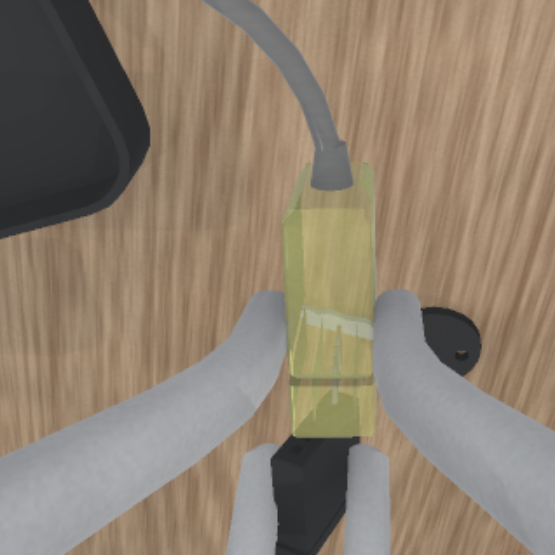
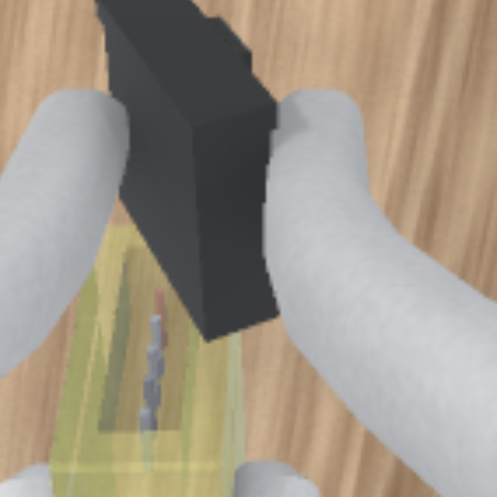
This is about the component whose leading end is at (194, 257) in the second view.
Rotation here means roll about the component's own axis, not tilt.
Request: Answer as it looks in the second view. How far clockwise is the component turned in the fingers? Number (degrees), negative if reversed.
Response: -26

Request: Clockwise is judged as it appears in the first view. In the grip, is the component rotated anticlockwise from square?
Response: no

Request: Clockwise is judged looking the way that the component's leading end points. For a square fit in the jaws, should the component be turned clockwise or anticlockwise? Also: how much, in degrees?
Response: 26° clockwise

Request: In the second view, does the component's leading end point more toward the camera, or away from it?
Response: away
